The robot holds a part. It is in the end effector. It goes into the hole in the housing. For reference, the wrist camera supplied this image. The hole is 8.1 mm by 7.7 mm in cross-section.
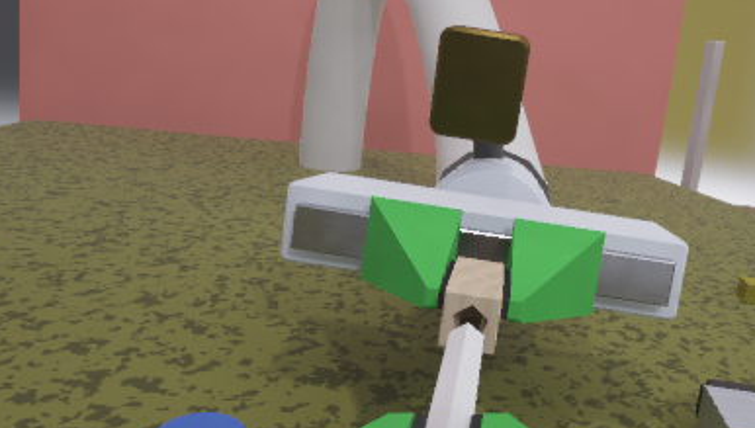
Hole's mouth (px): (469, 323)
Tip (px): (466, 339)
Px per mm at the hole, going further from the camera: 4.4
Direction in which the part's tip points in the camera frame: [0.04, -0.21, 0.98]
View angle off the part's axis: 26.7 degrees
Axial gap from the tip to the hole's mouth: 10.2 mm
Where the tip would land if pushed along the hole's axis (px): (469, 323)

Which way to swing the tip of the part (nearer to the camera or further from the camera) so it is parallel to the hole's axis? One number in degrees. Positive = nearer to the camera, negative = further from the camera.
-6.9

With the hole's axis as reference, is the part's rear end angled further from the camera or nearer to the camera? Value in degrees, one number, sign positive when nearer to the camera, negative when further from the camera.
-6.9

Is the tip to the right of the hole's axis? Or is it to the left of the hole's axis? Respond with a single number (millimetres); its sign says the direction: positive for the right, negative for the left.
-0.1
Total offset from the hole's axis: 0.1 mm
